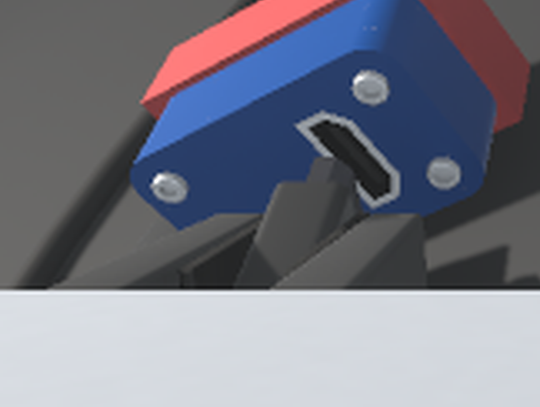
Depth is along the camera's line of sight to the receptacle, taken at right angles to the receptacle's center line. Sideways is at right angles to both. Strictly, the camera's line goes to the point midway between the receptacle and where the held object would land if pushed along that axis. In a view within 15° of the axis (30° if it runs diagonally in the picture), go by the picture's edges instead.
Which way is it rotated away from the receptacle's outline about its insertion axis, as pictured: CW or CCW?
CW
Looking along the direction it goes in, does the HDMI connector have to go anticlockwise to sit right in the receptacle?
Yes
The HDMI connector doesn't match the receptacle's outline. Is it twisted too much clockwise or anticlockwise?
clockwise
